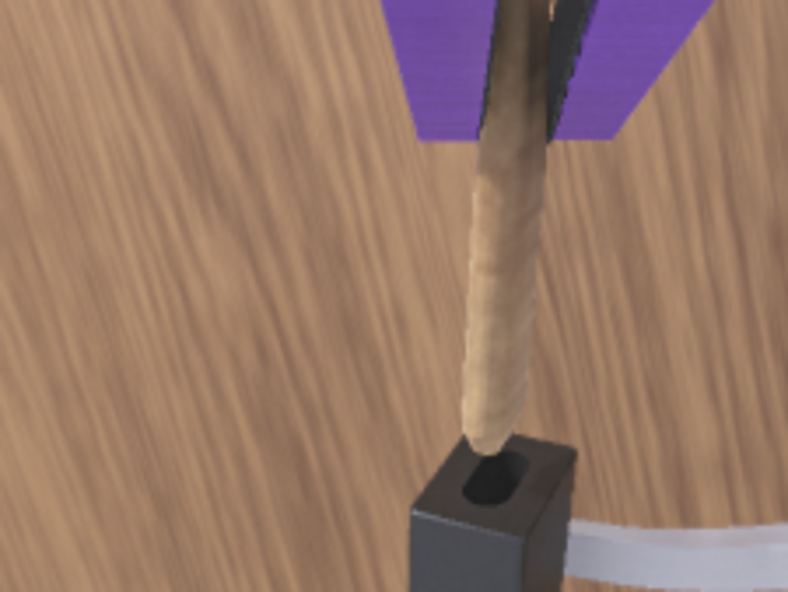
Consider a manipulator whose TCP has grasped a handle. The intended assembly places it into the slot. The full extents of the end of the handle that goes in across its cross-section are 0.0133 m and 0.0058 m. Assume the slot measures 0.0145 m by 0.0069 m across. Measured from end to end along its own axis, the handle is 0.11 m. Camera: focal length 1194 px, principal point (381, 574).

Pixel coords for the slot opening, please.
(496, 477)
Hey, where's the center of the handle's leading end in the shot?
(492, 440)
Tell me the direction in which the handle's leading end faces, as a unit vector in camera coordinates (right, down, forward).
[0.00, 0.80, 0.60]
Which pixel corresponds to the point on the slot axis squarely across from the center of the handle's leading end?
(499, 430)
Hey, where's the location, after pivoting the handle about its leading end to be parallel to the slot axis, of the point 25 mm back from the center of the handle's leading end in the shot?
(503, 264)
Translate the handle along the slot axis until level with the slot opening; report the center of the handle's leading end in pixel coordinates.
(489, 486)
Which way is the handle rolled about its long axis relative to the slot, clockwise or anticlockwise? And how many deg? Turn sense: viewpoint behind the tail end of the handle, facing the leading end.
0.2° clockwise
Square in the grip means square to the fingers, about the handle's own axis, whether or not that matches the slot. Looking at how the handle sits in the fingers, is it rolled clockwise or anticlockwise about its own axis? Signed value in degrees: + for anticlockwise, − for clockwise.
-22.3
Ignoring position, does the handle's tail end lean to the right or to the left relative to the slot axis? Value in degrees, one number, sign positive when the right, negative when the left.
0.4
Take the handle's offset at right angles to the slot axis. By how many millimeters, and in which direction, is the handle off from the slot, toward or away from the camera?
2.4 mm toward the camera
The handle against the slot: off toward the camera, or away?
toward the camera
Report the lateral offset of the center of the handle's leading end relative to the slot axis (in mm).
2.6
